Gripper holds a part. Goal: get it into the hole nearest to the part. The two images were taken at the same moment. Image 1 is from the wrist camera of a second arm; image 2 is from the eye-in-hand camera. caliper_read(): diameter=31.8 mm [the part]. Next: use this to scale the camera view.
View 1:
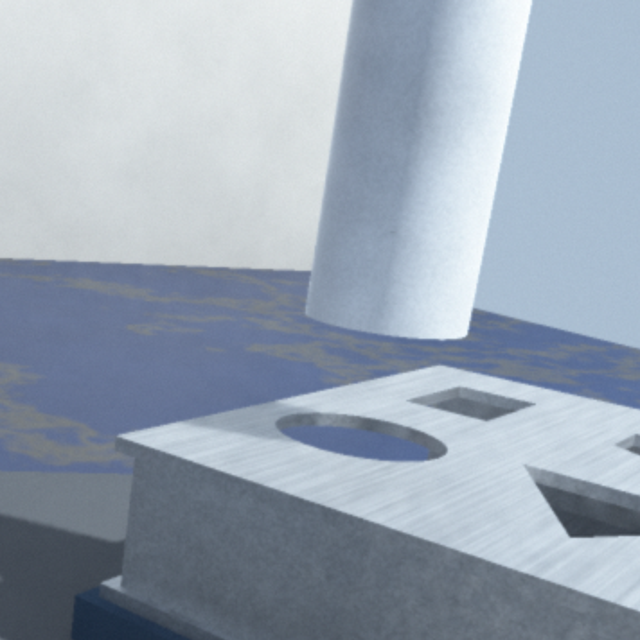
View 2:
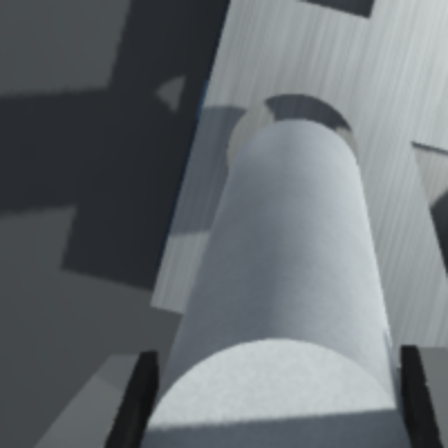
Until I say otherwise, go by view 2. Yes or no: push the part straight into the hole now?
Yes. It's lined up and straight, so push it straight in.
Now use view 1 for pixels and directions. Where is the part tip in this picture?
(384, 322)
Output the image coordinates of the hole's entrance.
(360, 435)
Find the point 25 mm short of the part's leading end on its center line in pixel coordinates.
(406, 196)
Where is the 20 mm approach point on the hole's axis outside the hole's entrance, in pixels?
(376, 341)
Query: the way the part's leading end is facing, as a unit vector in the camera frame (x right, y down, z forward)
[-0.10, 0.96, 0.27]
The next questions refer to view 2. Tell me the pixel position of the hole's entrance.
(292, 159)
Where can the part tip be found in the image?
(294, 184)
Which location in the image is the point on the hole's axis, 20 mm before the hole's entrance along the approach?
(290, 179)
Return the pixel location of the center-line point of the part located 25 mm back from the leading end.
(292, 217)
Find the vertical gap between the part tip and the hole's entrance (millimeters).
24.0
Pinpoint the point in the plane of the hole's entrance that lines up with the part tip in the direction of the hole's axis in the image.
(296, 159)
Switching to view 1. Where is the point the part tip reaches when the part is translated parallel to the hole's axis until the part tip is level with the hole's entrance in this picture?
(365, 436)
